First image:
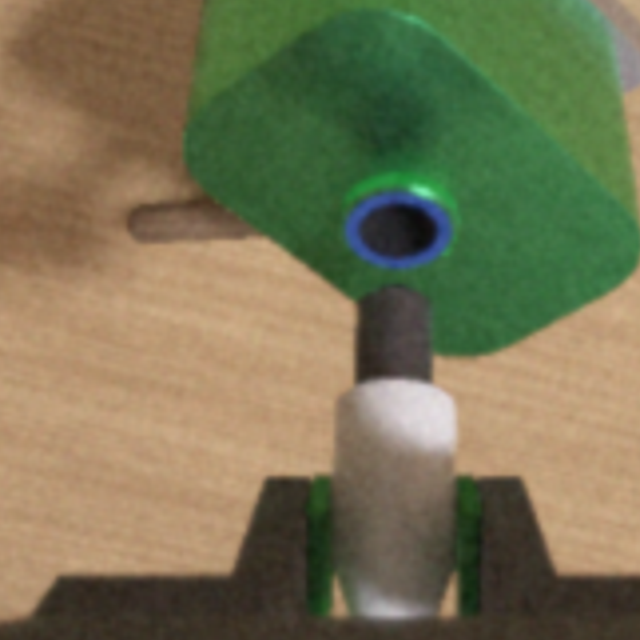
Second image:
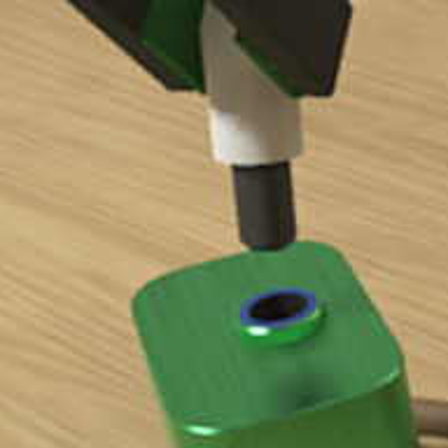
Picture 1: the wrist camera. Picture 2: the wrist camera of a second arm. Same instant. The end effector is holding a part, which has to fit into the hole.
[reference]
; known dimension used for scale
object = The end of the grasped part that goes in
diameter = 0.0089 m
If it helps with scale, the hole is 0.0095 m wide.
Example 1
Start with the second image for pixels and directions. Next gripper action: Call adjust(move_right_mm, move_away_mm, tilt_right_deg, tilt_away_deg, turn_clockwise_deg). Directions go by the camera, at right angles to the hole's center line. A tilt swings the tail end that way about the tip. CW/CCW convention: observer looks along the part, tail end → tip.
adjust(-0.7, -0.2, -7, -11, 0)

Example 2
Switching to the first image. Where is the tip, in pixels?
(393, 297)

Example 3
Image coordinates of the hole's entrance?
(398, 231)

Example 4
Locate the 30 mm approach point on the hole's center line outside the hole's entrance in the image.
(397, 432)

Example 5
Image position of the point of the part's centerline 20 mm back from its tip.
(393, 457)

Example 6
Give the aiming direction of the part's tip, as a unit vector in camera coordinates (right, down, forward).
[0.00, -0.93, 0.36]

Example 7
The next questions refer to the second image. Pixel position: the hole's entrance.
(278, 307)

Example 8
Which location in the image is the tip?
(269, 247)

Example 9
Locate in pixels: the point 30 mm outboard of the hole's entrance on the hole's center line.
(236, 124)

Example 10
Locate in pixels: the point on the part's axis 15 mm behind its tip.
(259, 147)

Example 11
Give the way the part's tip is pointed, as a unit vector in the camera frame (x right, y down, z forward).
[0.04, 0.90, 0.43]

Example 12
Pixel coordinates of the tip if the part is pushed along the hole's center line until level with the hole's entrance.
(282, 306)

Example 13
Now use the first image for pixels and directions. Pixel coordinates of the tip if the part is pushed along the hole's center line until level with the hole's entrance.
(394, 234)
